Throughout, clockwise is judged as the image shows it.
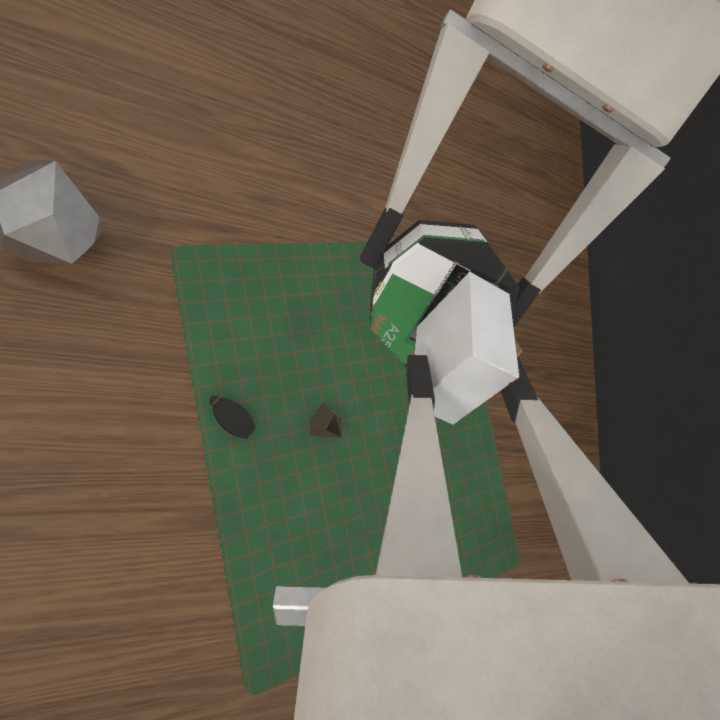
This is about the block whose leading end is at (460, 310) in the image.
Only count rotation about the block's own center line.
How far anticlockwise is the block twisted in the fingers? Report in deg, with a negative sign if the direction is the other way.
-29
